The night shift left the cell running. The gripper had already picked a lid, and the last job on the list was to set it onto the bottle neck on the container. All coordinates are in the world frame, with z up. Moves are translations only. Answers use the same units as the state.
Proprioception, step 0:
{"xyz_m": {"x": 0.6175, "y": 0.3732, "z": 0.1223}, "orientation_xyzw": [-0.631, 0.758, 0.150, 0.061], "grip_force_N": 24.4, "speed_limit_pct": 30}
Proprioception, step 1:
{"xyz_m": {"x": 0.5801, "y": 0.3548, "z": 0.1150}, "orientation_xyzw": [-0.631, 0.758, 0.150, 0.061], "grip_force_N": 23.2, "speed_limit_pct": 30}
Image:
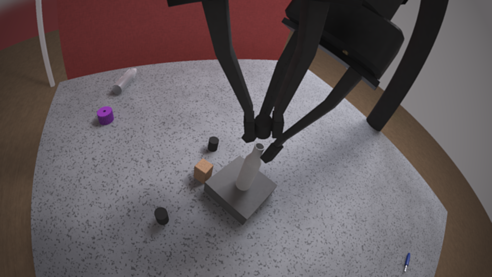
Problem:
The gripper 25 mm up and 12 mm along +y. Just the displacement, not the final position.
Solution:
{"x": 0.0000, "y": 0.0120, "z": 0.0250}

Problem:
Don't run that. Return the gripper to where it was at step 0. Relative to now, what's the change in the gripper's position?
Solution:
{"x": 0.0374, "y": 0.0184, "z": 0.0073}
